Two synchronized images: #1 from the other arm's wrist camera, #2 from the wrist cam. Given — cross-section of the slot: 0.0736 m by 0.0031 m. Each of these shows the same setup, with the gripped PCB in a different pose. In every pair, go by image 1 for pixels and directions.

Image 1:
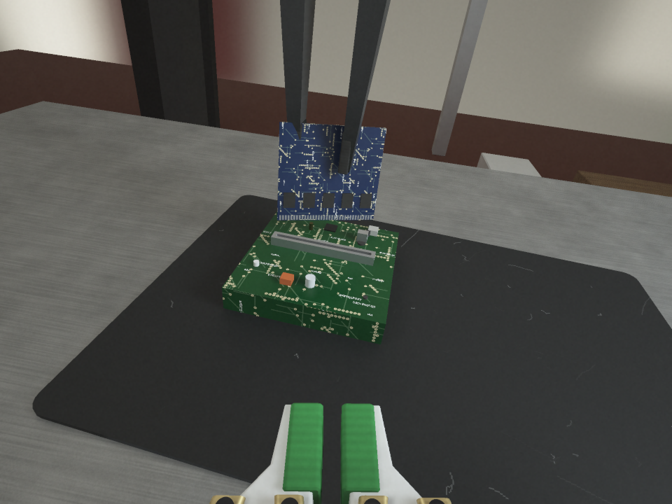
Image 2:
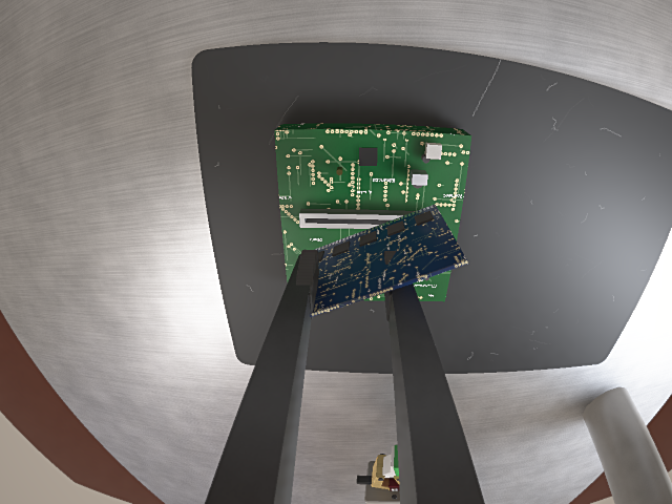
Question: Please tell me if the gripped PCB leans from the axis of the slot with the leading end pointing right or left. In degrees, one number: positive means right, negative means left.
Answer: 1

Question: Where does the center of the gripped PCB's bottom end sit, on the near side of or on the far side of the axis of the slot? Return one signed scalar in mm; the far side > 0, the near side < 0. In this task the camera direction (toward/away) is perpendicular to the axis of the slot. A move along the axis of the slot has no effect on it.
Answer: 4.5

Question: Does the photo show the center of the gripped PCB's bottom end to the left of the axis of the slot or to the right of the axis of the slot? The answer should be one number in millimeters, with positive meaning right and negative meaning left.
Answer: 0.4

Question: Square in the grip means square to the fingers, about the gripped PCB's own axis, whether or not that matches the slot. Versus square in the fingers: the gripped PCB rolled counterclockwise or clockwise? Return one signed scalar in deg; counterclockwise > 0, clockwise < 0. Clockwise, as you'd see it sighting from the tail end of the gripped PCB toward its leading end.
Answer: 24
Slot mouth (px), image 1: [323, 244]
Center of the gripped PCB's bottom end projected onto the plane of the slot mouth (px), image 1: [324, 241]

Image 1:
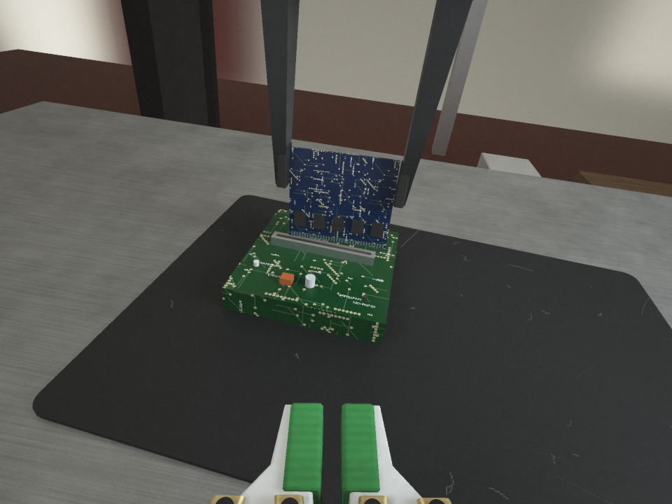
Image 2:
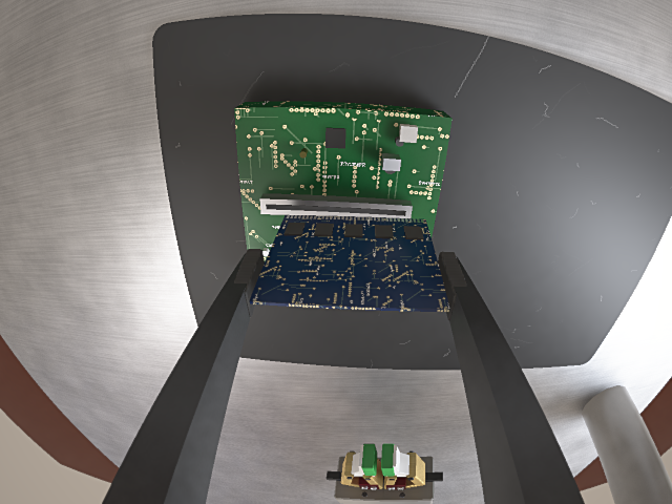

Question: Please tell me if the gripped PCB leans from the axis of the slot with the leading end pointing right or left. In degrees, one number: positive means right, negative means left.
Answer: 2

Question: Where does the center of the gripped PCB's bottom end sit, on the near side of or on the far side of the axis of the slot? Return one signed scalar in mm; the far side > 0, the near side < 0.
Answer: -2.9

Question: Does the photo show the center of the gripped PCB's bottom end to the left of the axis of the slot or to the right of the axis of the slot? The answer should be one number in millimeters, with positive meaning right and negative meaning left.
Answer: 9.9

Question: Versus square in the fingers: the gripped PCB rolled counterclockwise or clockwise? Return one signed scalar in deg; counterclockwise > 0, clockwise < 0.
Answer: 0
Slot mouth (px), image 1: [323, 244]
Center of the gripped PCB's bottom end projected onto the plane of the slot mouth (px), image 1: [336, 247]
